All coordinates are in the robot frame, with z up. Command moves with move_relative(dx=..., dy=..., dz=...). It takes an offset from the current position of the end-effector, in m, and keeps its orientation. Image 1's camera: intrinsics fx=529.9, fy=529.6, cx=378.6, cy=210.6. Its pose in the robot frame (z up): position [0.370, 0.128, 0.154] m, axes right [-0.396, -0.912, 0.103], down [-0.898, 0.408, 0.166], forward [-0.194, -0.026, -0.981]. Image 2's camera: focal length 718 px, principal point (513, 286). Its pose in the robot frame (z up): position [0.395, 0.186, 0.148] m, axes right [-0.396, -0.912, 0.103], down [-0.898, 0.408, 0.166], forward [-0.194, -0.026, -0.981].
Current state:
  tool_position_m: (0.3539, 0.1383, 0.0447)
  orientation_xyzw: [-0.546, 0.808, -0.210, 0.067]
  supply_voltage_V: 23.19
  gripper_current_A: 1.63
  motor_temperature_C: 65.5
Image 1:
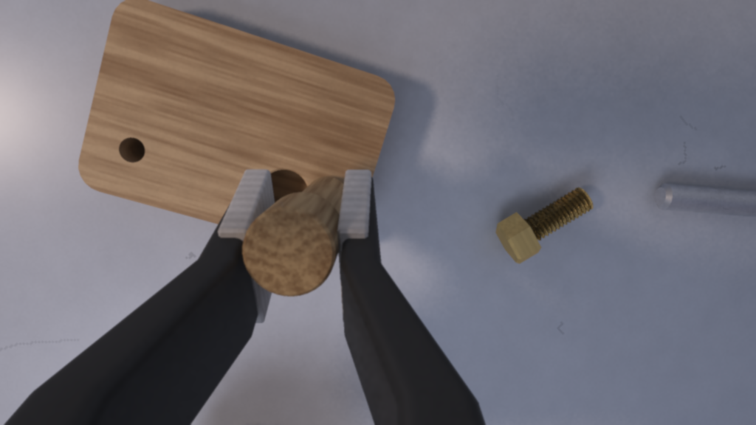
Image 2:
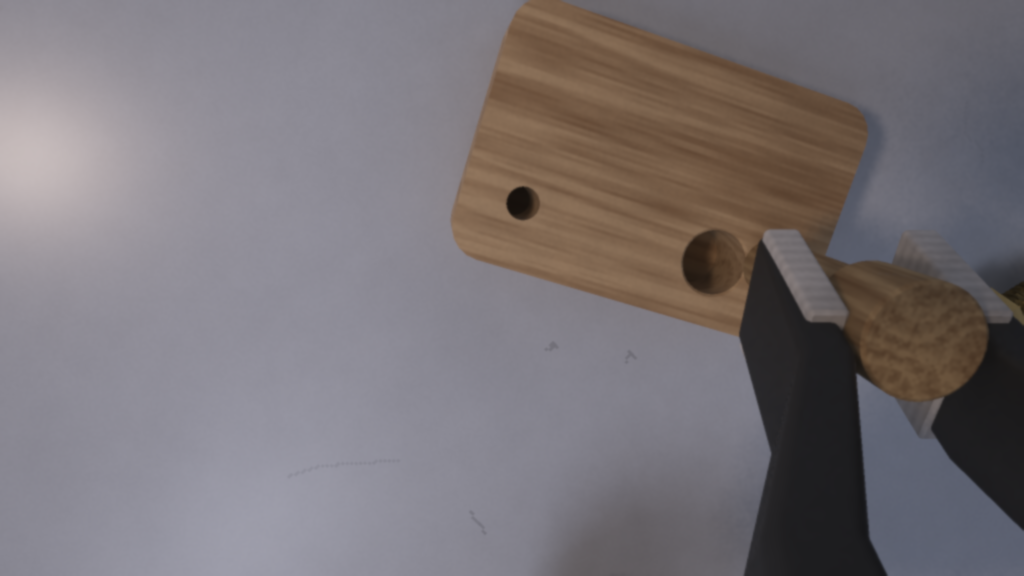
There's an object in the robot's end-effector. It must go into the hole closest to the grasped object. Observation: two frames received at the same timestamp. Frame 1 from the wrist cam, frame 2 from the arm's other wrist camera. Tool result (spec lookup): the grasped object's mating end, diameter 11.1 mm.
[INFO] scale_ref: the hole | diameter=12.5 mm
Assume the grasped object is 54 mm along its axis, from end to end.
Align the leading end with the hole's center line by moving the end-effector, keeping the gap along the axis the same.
move_relative(dx=0.0053, dy=0.0097, dz=0.0000)
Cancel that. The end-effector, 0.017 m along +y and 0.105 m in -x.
move_relative(dx=-0.1050, dy=0.0170, dz=0.0000)
